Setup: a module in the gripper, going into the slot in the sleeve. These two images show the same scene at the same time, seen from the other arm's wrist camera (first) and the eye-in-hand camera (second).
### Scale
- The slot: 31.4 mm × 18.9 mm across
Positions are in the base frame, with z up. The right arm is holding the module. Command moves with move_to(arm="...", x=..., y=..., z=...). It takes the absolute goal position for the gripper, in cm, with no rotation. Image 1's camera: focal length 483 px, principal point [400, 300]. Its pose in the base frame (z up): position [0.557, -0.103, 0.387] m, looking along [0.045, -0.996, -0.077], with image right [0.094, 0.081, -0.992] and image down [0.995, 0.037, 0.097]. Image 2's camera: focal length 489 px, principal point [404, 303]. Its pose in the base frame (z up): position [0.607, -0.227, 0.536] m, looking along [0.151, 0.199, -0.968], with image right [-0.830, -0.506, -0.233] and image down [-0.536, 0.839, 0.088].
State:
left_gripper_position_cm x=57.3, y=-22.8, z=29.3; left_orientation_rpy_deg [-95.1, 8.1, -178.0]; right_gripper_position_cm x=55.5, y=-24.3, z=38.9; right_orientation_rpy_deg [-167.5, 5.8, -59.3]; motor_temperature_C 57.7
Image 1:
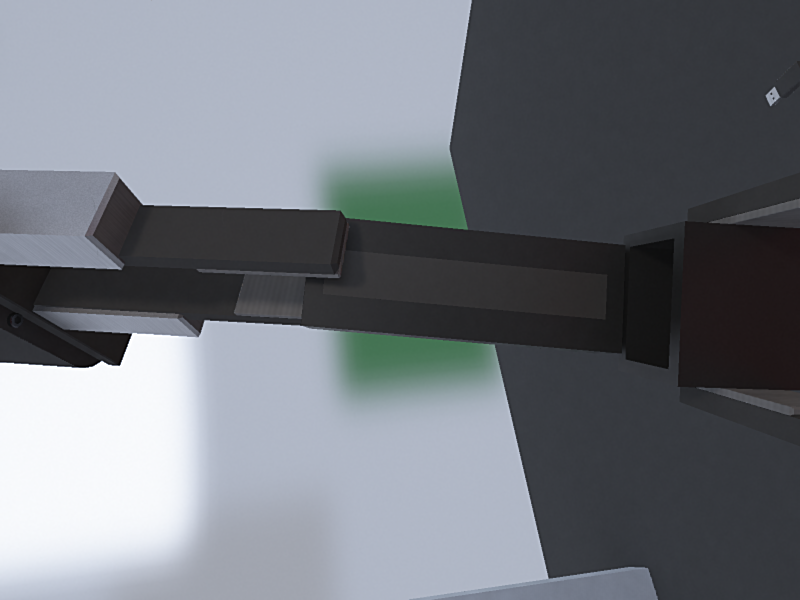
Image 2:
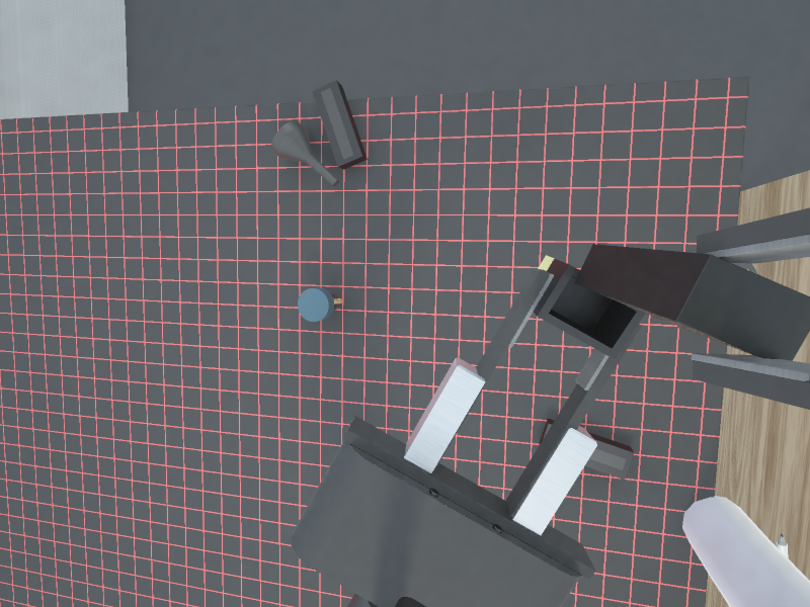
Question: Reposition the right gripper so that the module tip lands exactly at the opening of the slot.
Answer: move_to(arm="right", x=55.5, y=-22.5, z=38.8)
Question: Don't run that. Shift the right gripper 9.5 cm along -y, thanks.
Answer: move_to(arm="right", x=55.5, y=-33.8, z=38.9)
